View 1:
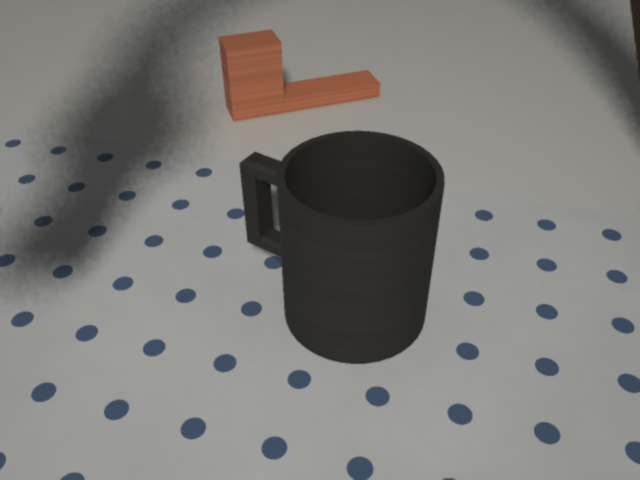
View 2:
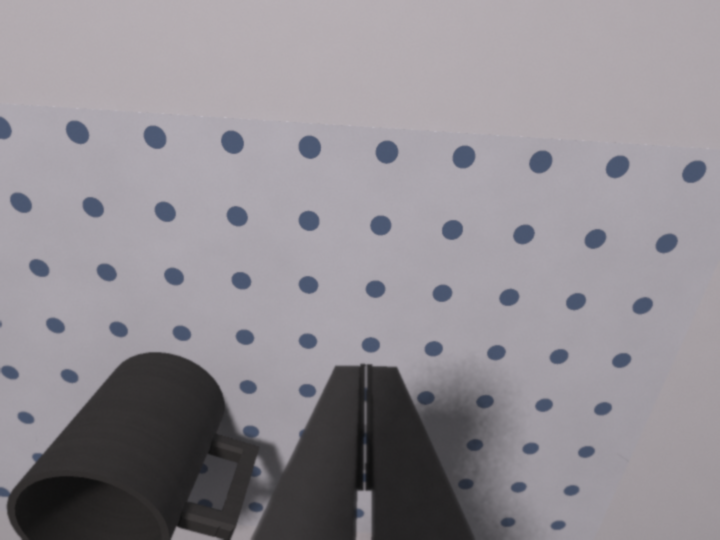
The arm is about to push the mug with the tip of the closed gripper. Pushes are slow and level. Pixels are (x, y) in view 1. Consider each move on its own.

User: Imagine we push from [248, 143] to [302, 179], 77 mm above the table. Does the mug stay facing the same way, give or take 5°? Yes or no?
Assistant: No

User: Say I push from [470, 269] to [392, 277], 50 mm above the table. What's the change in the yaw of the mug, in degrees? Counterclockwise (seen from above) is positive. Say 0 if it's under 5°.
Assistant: -20

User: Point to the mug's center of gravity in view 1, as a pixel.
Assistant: [345, 251]

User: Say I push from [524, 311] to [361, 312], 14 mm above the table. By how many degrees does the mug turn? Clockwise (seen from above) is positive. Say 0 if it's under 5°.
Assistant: 15

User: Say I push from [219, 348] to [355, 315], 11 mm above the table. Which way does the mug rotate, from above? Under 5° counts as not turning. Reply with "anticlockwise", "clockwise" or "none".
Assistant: anticlockwise
